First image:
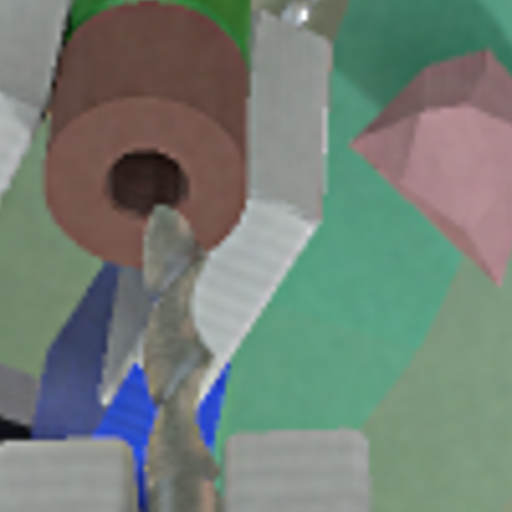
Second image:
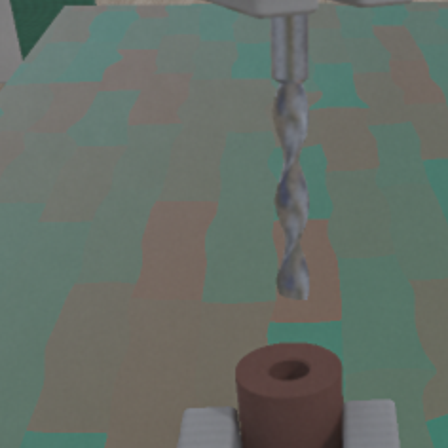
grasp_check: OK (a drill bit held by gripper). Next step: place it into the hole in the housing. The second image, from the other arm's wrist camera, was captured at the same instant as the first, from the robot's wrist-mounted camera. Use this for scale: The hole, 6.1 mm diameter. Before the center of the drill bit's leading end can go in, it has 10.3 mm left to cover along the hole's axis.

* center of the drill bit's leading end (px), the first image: (174, 228)
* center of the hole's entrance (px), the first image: (145, 185)
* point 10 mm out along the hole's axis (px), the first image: (140, 258)
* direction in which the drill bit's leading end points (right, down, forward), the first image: [-0.11, -0.58, 0.80]
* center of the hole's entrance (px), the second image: (288, 368)
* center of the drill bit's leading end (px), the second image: (293, 295)
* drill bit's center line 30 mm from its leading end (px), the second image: (290, 90)
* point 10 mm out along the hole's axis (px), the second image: (285, 309)
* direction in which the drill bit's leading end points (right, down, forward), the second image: [-0.03, 0.88, 0.47]
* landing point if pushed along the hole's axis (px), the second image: (296, 355)
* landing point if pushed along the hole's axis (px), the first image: (178, 154)

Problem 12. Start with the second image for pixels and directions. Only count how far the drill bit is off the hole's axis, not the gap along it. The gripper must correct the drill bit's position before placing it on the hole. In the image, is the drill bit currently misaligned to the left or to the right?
To the right

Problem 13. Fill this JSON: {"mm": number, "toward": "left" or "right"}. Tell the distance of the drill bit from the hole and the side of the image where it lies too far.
{"mm": 1, "toward": "right"}

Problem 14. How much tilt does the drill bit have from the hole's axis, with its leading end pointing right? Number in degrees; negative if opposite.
-2

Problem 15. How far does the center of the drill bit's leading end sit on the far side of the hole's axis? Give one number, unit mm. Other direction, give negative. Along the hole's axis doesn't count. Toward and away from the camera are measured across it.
4

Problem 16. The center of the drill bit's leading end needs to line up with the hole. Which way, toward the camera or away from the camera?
toward

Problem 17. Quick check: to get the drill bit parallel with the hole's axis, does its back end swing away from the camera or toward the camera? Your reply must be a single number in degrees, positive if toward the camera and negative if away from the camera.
2

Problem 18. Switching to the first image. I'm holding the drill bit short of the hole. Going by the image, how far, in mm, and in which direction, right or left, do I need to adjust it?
2 mm, left

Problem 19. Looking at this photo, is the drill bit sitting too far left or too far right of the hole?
It's sitting too far right.
